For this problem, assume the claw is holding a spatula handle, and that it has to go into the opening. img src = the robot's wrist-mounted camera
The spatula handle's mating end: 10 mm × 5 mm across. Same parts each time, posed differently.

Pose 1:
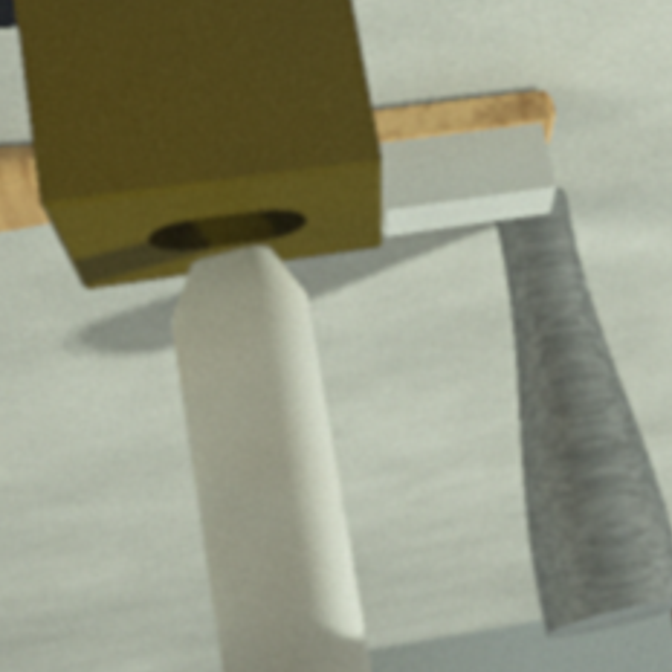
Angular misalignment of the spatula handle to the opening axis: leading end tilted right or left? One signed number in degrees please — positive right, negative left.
0
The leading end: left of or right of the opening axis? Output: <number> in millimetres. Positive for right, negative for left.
-0.1
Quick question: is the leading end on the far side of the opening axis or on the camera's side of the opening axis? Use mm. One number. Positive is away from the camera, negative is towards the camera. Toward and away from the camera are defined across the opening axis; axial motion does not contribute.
0.4
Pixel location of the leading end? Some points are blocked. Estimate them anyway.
(231, 259)
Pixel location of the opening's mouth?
(228, 230)
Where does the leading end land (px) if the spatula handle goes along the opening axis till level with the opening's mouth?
(227, 232)
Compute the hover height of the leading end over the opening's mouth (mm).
2.2 mm

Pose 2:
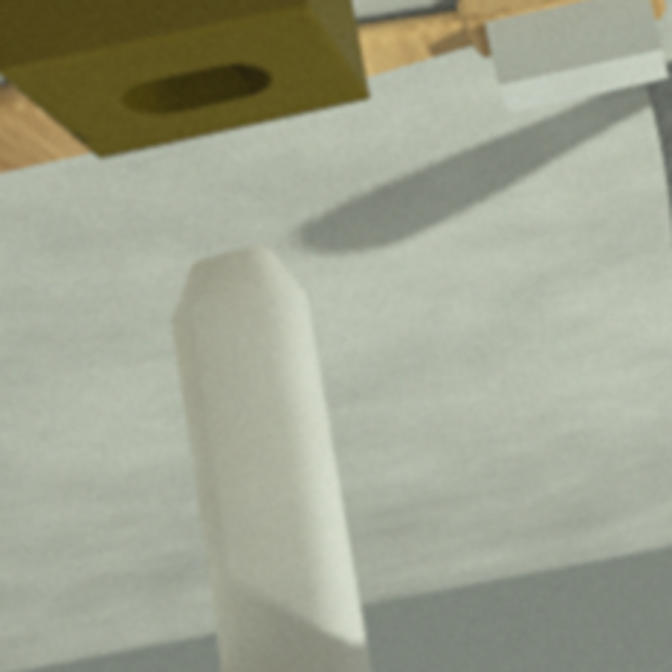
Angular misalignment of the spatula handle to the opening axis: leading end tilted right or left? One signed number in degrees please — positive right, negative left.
0
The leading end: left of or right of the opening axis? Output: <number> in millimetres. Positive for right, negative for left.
0.5
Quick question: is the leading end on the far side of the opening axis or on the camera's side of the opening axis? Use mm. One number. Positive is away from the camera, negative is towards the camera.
-1.6
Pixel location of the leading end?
(231, 259)
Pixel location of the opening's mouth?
(197, 89)
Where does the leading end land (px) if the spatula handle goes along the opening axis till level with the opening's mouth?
(203, 79)
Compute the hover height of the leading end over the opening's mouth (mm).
15.1 mm

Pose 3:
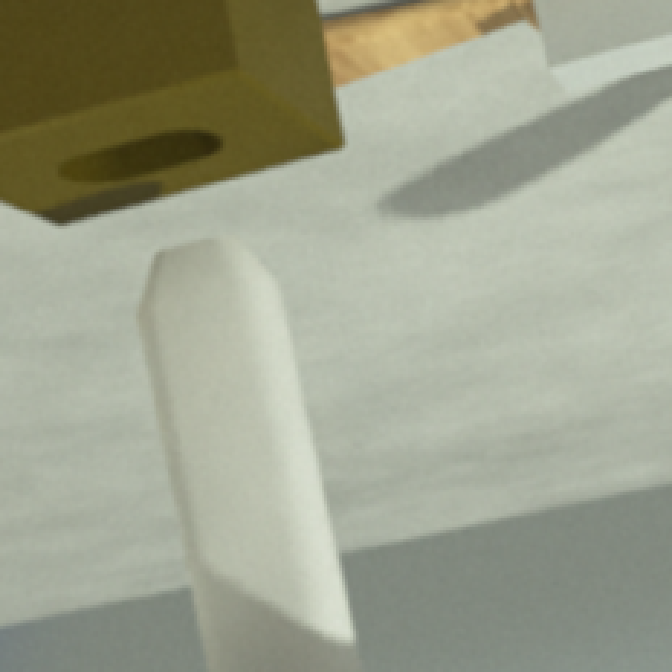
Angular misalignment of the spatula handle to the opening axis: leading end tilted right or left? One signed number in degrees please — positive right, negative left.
-2
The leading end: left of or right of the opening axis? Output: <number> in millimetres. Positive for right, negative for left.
2.6
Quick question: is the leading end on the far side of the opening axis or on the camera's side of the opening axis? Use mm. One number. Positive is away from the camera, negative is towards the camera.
2.3
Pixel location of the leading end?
(196, 246)
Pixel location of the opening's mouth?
(141, 157)
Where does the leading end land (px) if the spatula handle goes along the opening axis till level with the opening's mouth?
(182, 164)
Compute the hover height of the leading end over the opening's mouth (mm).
6.3 mm

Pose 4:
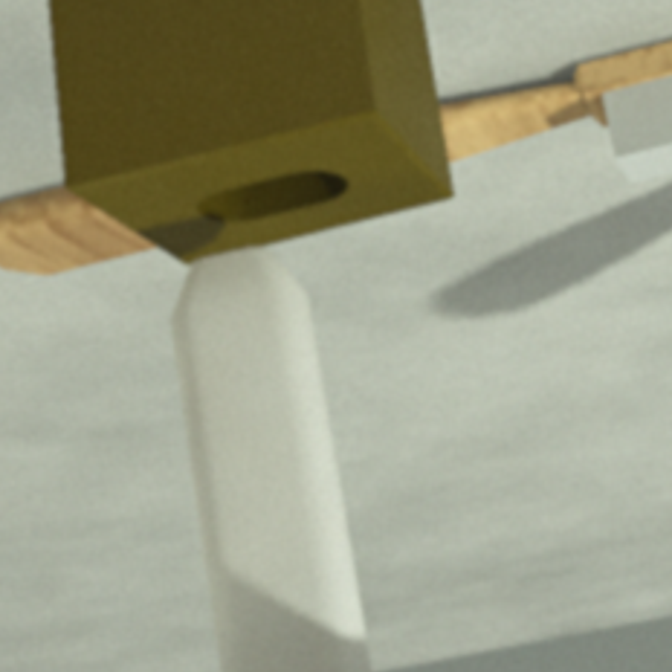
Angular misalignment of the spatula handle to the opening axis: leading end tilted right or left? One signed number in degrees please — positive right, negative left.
-2
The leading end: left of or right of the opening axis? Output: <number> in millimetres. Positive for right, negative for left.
-3.6
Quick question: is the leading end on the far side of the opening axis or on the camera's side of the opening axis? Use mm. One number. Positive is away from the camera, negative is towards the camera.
1.4
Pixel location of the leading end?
(231, 259)
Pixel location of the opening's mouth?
(273, 197)
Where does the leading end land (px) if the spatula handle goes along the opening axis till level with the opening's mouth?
(225, 209)
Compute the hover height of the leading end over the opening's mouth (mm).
4.2 mm

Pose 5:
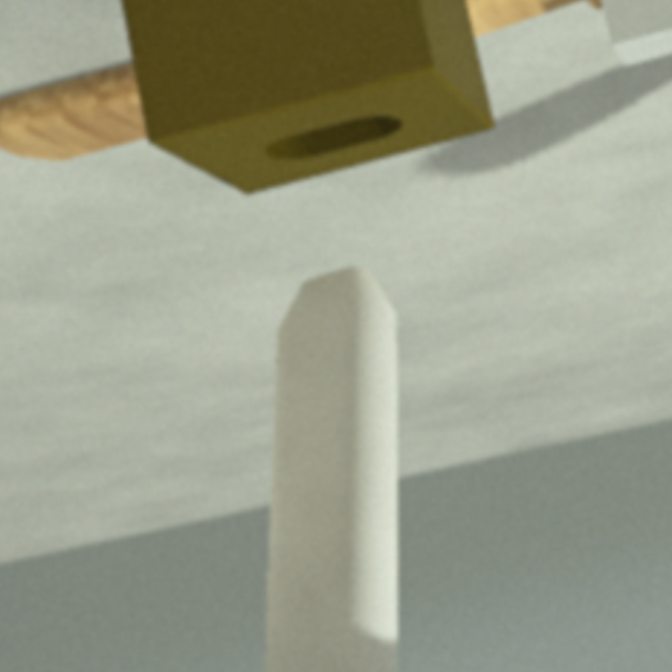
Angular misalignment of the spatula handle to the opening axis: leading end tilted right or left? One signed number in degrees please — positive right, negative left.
11
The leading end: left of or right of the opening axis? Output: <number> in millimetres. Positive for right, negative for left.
-2.1
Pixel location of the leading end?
(337, 280)
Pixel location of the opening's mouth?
(334, 138)
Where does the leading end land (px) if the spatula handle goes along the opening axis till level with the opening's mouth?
(308, 144)
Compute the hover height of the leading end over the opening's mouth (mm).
11.9 mm

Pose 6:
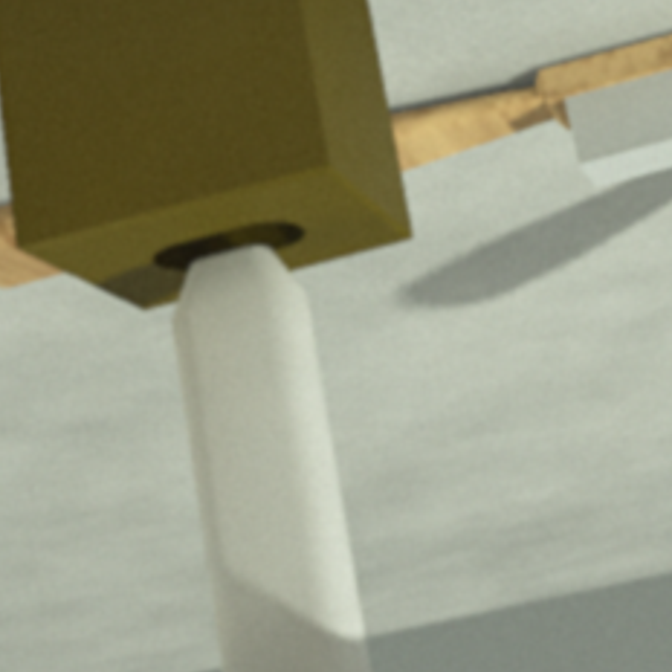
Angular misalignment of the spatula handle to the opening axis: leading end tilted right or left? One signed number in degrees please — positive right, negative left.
0
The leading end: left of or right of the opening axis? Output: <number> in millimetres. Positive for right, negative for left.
0.0
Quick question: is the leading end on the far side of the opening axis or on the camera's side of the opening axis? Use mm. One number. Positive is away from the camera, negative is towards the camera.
0.0
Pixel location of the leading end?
(231, 259)
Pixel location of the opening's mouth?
(229, 246)
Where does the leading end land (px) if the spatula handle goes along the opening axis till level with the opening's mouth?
(229, 246)
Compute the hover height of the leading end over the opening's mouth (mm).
1.0 mm

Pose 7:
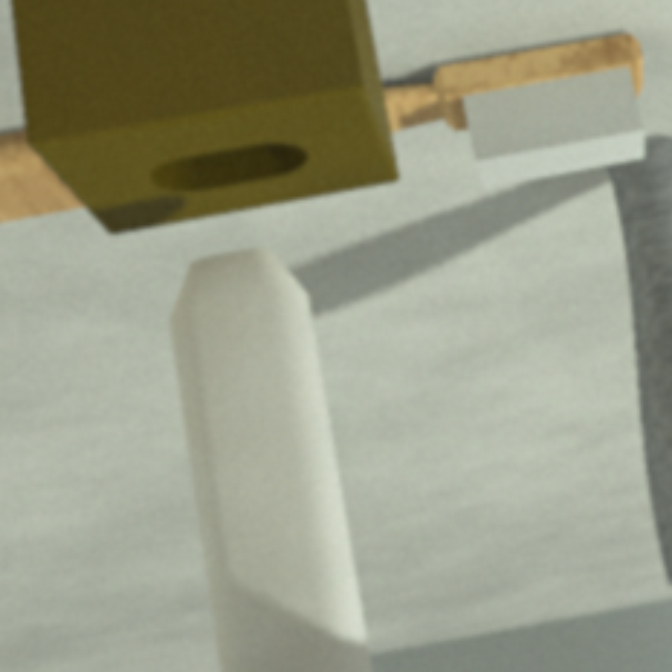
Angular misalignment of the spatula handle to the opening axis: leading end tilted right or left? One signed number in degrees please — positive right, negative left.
0
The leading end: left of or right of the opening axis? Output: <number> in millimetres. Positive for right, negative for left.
-0.9
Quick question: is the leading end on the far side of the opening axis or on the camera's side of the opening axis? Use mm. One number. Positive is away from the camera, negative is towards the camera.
2.3
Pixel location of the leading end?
(231, 259)
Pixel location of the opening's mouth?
(230, 167)
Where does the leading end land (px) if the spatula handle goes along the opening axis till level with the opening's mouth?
(219, 181)
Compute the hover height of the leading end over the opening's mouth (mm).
6.5 mm

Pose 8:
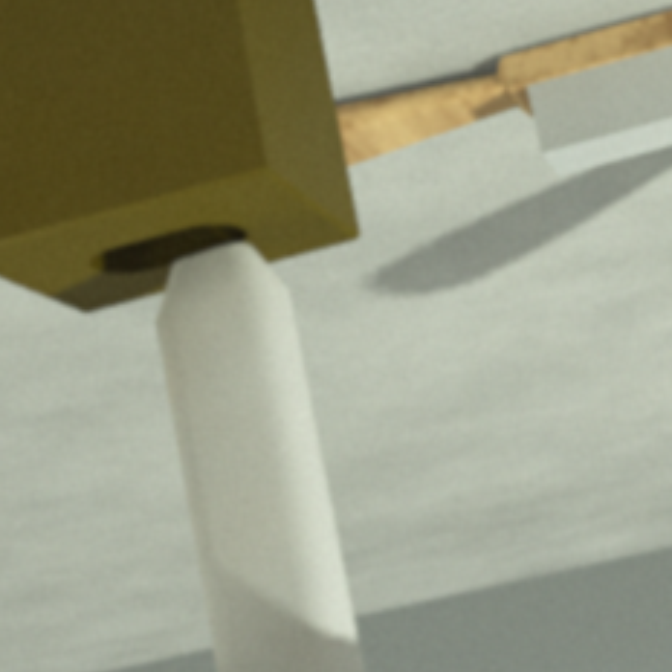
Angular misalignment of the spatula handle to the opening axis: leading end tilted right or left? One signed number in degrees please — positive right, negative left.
-1
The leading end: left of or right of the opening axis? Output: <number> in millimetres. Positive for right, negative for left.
2.9
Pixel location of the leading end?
(213, 256)
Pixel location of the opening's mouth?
(169, 249)
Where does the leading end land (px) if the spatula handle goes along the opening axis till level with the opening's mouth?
(210, 242)
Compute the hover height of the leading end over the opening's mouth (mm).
1.2 mm
